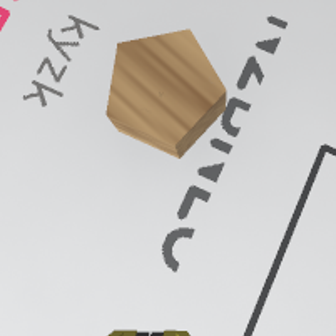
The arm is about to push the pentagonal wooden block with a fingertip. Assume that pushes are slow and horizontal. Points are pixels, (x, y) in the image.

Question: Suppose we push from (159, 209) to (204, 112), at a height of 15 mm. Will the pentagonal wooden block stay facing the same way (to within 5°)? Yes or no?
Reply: No
